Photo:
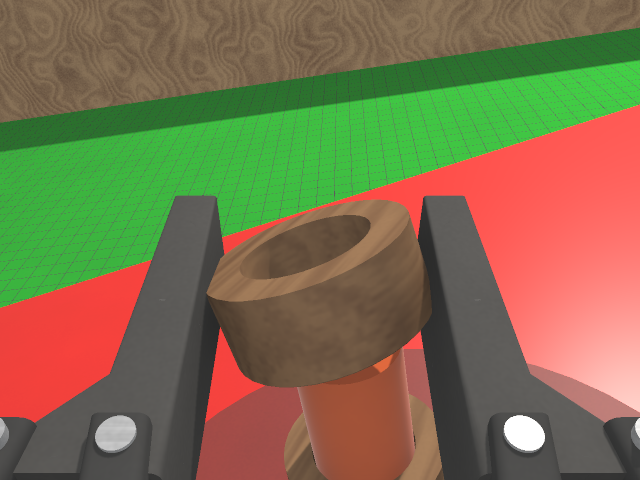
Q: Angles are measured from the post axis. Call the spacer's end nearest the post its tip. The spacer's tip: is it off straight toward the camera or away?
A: Toward, by 12°.
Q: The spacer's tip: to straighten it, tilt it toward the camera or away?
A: Away, by 12°.
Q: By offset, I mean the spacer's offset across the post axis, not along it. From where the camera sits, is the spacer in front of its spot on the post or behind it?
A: in front
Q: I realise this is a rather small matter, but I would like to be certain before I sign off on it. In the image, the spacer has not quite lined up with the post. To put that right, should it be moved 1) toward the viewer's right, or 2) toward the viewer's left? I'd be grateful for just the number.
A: 1
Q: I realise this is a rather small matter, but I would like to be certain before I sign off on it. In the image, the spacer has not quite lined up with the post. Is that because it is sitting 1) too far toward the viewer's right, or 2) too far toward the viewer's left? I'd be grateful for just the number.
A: 2
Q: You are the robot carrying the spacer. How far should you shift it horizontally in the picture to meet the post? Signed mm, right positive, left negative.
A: +1 mm
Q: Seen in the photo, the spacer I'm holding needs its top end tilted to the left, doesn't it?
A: No
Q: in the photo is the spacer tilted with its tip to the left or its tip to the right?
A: right
